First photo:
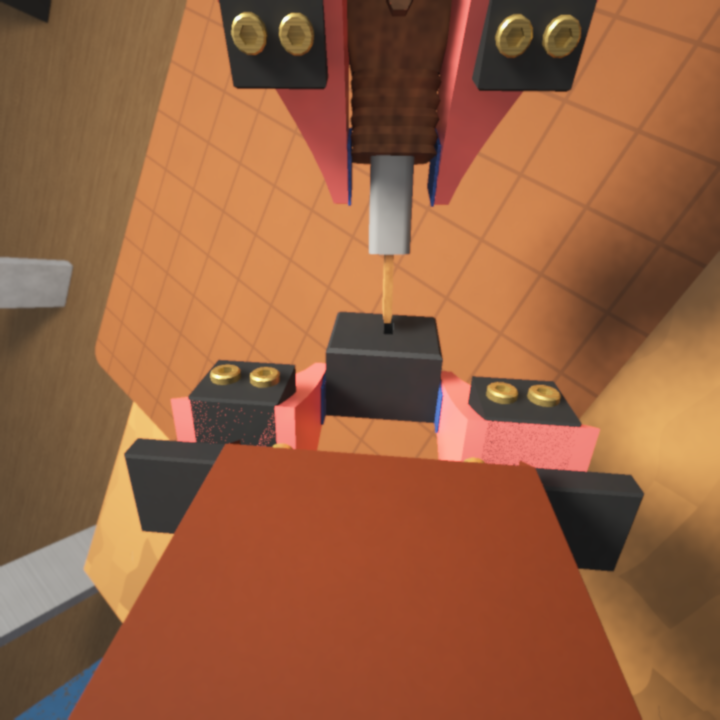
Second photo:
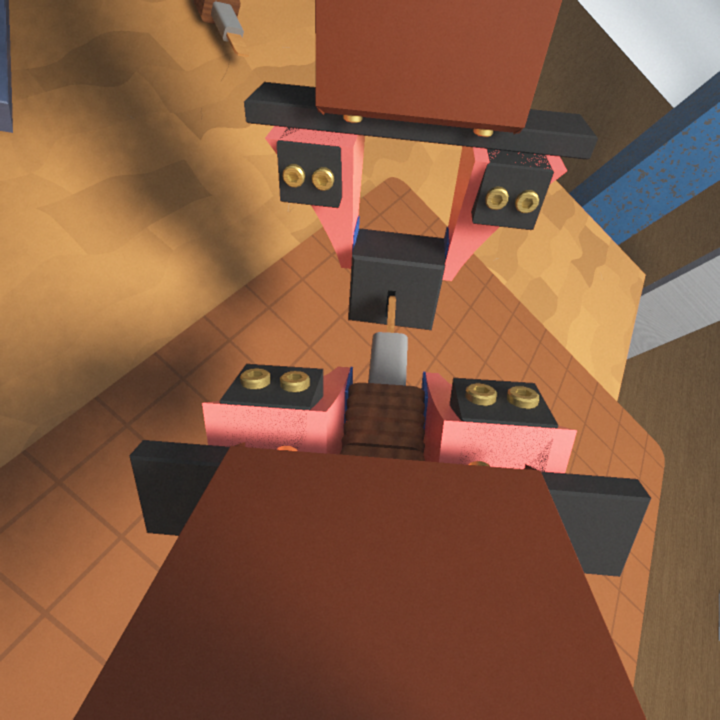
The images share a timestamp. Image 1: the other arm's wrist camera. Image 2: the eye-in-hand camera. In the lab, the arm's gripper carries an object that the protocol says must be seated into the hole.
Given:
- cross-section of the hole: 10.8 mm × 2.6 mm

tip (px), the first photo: (386, 319)
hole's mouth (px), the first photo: (388, 326)
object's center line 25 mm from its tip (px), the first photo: (389, 226)
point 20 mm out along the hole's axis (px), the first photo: (393, 256)
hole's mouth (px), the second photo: (390, 304)
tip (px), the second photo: (392, 305)
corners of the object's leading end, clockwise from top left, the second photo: (390, 296), (395, 296), (394, 313), (389, 313)
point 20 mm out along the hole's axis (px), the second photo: (386, 340)
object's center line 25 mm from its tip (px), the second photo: (388, 364)
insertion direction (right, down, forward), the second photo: [0.11, -0.65, 0.76]
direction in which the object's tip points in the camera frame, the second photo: [0.09, -0.79, 0.61]
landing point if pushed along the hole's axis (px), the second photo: (392, 300)
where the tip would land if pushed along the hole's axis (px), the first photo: (386, 328)

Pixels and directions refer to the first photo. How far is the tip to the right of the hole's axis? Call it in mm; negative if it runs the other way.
-0.7

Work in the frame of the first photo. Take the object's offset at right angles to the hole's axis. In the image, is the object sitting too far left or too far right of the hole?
Left

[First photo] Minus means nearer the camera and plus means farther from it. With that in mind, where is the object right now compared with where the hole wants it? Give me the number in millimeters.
-1.5 mm

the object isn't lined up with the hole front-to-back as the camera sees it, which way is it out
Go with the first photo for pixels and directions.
forward, toward the camera

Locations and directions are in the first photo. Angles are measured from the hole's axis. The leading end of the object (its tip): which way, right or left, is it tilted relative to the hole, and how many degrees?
Right, 2°

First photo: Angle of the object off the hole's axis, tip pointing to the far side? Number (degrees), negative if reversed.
-11

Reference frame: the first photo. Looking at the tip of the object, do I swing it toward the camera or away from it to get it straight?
Away

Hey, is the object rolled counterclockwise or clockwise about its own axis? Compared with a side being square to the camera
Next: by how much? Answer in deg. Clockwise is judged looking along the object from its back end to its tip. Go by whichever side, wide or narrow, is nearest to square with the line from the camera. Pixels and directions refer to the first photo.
3° counterclockwise
